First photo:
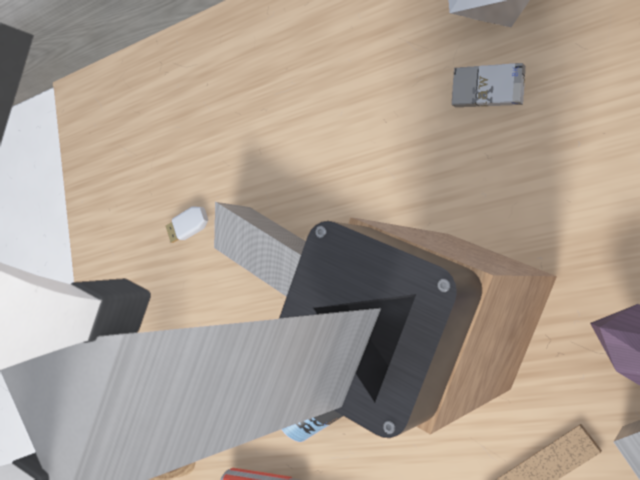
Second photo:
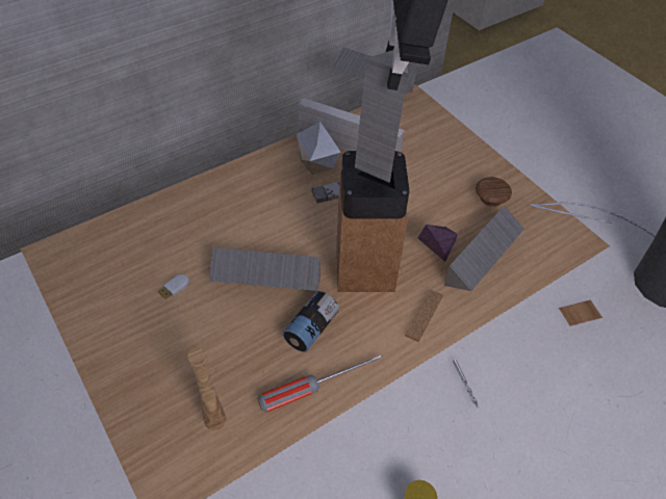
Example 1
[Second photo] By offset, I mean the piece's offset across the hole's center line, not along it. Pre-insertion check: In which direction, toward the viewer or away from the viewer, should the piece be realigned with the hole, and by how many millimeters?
Away from the viewer, 5.7 mm
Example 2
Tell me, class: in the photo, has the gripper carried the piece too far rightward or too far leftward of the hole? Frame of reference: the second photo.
It has carried it too far leftward.
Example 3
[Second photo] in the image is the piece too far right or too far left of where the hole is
too far left
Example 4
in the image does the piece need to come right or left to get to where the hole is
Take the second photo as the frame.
right
